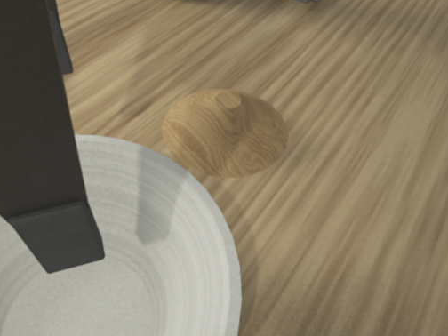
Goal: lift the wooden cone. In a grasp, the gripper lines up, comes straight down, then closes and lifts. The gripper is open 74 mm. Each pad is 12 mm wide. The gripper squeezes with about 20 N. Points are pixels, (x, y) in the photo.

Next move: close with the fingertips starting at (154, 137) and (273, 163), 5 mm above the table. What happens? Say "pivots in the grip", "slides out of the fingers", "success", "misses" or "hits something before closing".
slides out of the fingers
